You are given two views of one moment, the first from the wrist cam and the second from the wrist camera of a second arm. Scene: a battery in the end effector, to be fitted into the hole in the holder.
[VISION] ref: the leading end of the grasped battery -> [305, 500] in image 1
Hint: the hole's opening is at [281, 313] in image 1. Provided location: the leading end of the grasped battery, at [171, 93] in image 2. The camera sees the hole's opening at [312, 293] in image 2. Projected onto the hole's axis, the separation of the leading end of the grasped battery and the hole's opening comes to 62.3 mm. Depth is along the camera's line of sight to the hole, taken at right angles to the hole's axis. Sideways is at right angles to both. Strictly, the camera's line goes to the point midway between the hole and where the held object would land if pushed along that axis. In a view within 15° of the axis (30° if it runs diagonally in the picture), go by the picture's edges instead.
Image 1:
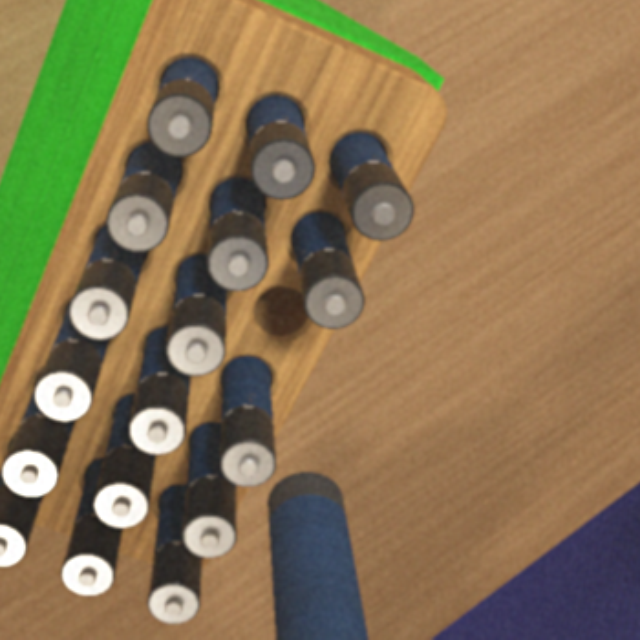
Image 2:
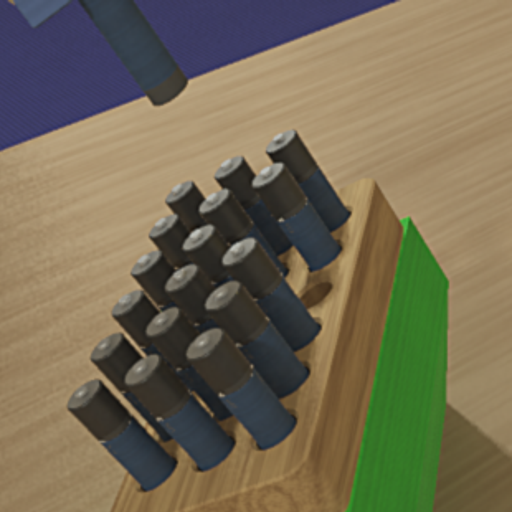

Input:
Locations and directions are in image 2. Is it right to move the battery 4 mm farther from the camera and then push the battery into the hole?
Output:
No. That move goes the wrong way. Swing the battery's back end 3° farther from the camera, pivoting on its tip. Shift the battery 4 mm closer to the camera. Then guide it straight in.
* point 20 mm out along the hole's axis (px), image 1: [287, 363]
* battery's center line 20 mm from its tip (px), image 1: [319, 622]
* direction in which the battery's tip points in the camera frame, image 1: [-0.02, -0.38, 0.93]
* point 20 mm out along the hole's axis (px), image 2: [271, 236]
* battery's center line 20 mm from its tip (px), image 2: [119, 19]
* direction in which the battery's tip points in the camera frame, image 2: [0.48, 0.62, 0.62]
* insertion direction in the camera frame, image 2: [0.49, 0.64, 0.59]
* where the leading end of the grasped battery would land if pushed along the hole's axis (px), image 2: [309, 288]
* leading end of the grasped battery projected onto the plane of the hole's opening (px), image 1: [281, 298]

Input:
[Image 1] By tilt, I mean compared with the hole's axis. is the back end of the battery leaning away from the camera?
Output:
yes

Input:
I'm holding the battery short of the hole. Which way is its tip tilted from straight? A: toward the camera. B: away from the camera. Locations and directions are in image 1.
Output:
A
